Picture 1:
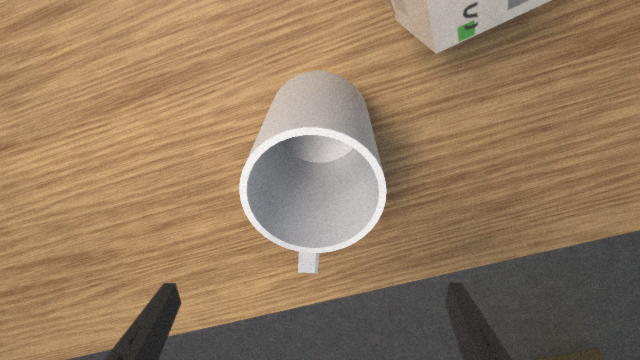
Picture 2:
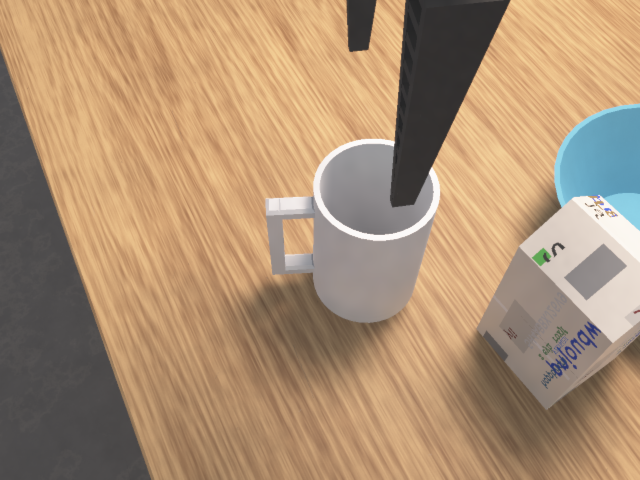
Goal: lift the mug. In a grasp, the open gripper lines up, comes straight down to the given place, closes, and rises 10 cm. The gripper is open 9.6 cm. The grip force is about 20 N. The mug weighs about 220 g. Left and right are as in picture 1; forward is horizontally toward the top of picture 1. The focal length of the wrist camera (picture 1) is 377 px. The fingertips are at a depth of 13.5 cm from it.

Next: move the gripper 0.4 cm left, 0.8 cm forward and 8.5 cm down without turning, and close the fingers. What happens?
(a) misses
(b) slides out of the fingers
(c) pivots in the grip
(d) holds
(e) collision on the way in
d
